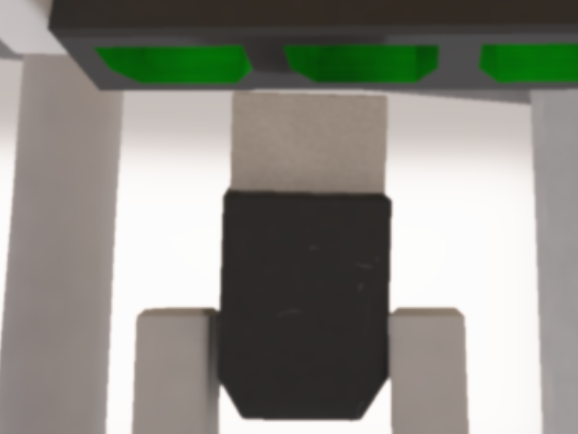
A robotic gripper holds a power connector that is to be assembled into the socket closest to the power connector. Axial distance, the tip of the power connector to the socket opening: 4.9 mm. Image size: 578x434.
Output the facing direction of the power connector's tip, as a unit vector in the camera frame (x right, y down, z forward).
[0.03, -1.00, 0.02]
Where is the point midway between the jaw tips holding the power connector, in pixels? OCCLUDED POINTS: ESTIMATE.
x=301, y=307
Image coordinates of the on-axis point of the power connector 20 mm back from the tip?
x=305, y=233
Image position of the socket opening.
x=363, y=64
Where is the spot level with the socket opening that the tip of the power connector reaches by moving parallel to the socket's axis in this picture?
x=310, y=63
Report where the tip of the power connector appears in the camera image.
x=308, y=94
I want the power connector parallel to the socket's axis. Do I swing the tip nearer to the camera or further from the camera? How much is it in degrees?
21° further
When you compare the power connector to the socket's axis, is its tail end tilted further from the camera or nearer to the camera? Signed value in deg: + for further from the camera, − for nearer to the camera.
21
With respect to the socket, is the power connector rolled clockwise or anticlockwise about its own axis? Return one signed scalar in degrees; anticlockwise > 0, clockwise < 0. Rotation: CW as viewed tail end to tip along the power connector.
-9
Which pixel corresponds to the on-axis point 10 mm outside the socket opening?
x=362, y=129
